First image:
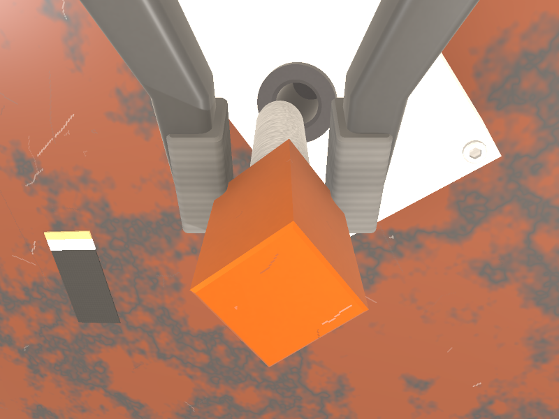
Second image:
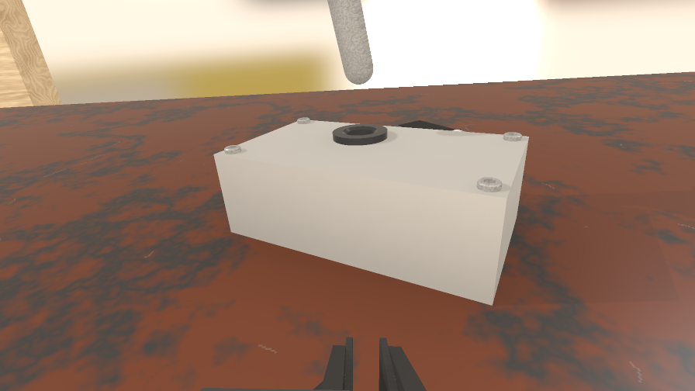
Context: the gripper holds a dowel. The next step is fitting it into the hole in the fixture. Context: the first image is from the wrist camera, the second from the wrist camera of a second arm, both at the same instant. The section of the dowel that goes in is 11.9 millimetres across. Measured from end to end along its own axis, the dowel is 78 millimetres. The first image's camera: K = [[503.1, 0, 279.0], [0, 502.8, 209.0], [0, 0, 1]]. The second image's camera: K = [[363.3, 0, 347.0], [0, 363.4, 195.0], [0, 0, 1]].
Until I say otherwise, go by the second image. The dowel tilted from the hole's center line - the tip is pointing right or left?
Right
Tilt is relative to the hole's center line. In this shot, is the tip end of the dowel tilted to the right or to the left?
It's tilted to the right.
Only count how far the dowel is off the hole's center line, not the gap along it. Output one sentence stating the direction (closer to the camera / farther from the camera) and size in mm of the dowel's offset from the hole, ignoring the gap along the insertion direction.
The dowel is 1.3 mm closer to the camera.
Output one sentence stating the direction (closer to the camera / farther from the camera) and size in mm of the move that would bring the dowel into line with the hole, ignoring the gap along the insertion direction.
Move it 1.3 mm farther from the camera.
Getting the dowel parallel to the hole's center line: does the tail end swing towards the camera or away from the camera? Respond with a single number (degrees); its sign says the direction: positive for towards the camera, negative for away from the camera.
-5.6
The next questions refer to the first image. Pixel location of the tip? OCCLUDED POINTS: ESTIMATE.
(279, 118)
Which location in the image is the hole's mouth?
(296, 105)
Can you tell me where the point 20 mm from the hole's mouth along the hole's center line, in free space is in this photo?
(283, 125)
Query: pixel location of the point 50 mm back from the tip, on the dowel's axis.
(280, 201)
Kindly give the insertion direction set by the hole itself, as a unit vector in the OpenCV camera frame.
[0.20, -0.45, 0.87]
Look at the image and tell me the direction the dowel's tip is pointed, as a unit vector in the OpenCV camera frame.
[0.00, -0.45, 0.89]
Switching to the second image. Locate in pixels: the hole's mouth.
(359, 130)
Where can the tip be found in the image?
(361, 83)
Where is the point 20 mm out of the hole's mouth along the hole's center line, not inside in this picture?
(357, 82)
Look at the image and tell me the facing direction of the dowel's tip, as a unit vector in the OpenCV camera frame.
[0.23, 0.84, 0.49]
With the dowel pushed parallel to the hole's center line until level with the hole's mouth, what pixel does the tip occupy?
(363, 131)
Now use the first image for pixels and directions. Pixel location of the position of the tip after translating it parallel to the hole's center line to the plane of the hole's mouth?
(292, 98)
